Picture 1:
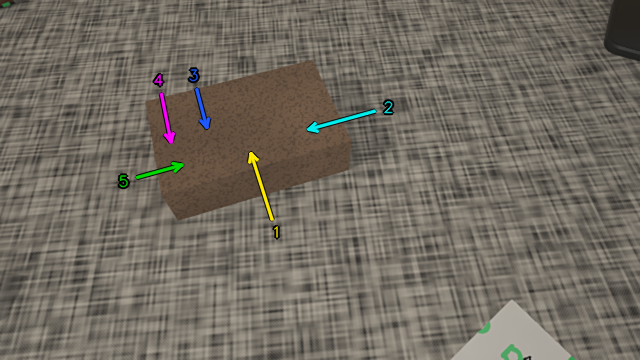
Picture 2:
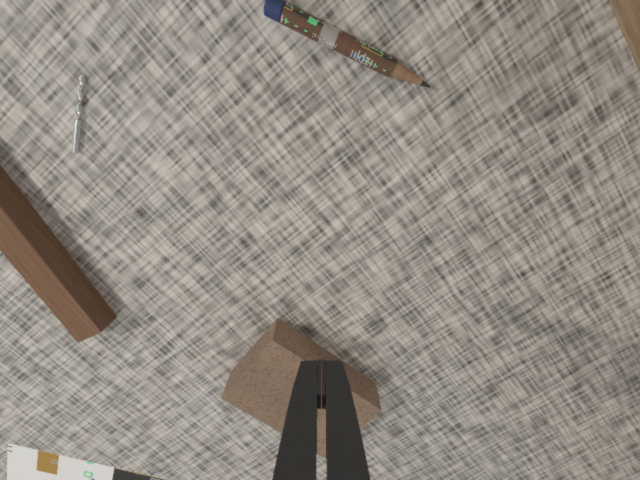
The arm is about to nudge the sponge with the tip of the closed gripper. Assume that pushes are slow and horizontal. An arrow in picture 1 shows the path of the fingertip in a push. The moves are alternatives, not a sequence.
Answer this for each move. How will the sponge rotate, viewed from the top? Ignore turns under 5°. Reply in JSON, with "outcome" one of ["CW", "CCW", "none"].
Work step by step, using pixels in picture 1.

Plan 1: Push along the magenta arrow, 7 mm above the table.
Center of mass: (248, 136)
Path: (161, 94) to (171, 141)
Looking along the push, its line passes 47 mm right of the center of mass.
Pushing on the right turns it counterclockwise.
Answer: {"outcome": "CCW"}

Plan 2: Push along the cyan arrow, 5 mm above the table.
Center of mass: (248, 136)
Path: (374, 111) to (308, 129)
Looking along the push, its line passes 1 mm right of the center of mass.
That leaves almost no lever to turn it.
Answer: {"outcome": "none"}

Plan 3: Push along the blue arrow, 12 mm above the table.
Center of mass: (248, 136)
Path: (196, 89) to (206, 127)
Looking along the push, its line passes 23 mm right of the center of mass.
Pushing on the right turns it counterclockwise.
Answer: {"outcome": "CCW"}
